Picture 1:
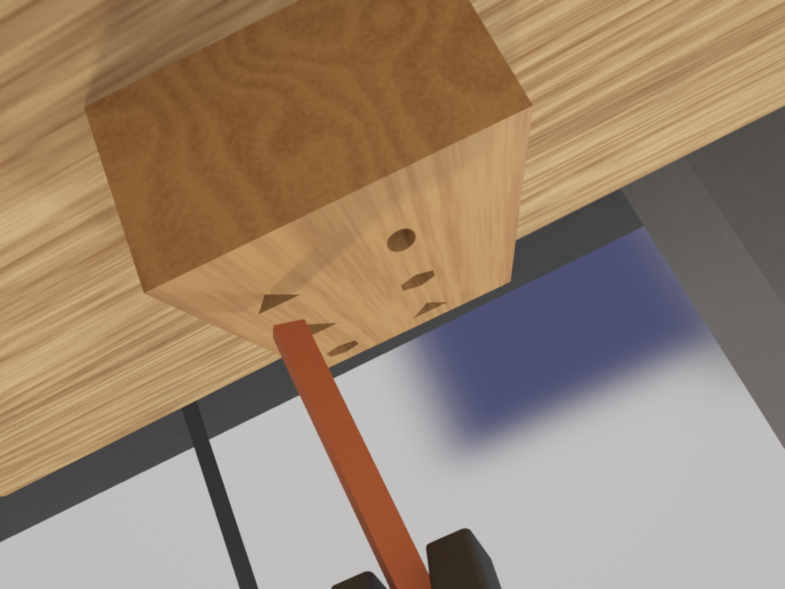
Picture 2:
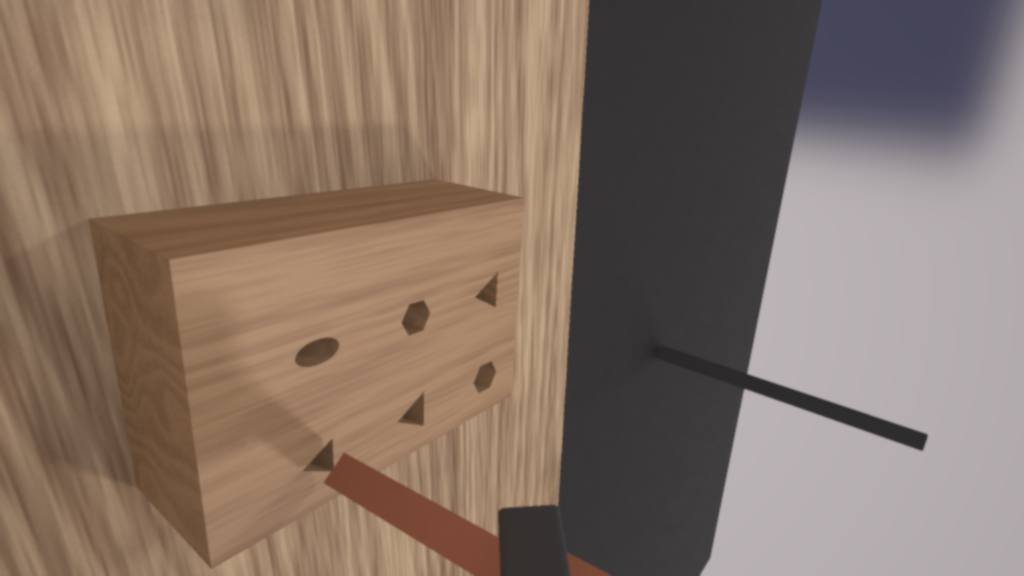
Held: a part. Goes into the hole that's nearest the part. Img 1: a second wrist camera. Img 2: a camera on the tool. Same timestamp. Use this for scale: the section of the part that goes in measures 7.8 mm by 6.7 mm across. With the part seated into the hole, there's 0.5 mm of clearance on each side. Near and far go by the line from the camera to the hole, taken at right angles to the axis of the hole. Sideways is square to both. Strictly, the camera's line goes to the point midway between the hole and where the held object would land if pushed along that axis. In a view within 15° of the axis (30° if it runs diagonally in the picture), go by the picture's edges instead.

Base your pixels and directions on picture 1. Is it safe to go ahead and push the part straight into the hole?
Not yet. Tilt the part's tail end 4 degrees left, pivoting on its tip. Roll it 9 degrees clockwise, as seen from its tail end. Then slide it straight in.
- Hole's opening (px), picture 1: (274,301)
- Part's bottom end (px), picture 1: (283,327)
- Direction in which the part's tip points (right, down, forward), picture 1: [-0.46, -0.85, 0.26]
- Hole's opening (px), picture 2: (323,460)
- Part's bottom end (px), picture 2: (339,471)
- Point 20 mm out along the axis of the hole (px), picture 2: (378,499)
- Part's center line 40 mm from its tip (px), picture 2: (471,548)
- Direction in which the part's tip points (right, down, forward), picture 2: [-0.80, -0.19, 0.57]
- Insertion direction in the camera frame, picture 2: [-0.78, -0.25, 0.57]
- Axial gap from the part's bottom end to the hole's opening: 5.7 mm
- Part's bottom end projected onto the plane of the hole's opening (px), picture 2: (324,460)
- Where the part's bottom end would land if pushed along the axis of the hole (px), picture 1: (273,302)
